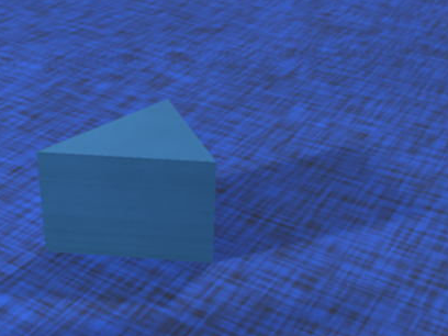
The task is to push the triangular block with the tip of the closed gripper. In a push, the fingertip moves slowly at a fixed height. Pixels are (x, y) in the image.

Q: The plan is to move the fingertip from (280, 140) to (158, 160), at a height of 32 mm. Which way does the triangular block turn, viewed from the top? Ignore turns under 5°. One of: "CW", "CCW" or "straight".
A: straight
